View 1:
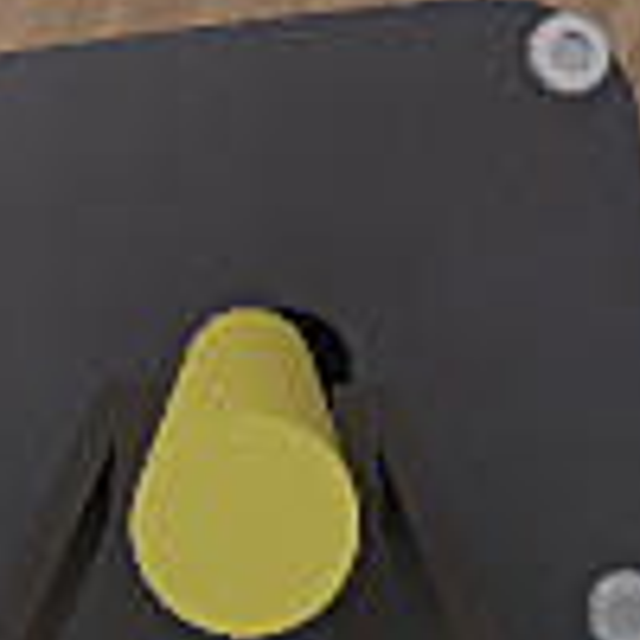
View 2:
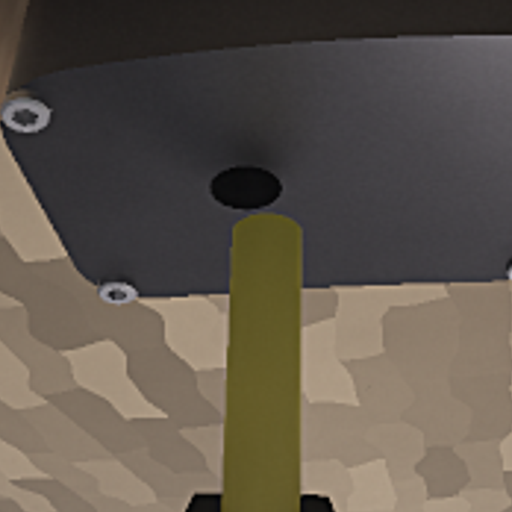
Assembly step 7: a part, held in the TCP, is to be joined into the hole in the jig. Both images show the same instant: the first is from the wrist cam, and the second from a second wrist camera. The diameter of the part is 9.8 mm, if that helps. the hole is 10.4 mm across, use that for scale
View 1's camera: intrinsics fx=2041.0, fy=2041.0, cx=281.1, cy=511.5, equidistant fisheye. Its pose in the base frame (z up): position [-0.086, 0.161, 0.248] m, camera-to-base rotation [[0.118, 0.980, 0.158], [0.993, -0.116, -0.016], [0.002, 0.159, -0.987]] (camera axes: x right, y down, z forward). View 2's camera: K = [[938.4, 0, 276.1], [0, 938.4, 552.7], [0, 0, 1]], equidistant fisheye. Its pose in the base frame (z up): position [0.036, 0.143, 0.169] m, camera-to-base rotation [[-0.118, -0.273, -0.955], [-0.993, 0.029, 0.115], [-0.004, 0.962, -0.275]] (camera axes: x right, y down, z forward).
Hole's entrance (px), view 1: (288, 372)
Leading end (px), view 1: (248, 372)
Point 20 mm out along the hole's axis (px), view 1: (290, 398)
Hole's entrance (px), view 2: (245, 188)
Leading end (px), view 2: (267, 233)
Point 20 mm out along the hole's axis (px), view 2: (242, 305)
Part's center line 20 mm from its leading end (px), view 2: (264, 358)
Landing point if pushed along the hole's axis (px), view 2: (267, 191)
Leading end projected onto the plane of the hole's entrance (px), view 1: (249, 364)
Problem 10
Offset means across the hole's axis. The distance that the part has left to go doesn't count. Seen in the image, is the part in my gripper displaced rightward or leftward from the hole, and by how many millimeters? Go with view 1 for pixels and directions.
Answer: Leftward, 3.1 mm
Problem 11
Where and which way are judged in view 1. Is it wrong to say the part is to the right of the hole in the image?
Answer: Yes
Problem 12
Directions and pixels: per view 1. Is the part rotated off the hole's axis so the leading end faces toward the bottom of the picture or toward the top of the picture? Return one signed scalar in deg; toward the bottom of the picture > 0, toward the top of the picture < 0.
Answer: 0
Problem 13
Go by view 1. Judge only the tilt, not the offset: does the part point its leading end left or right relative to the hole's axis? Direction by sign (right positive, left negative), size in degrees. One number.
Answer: -1
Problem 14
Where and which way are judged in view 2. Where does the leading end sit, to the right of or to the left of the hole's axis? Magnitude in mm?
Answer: Right, 3.2 mm
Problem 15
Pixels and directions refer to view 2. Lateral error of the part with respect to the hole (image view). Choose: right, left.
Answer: Right
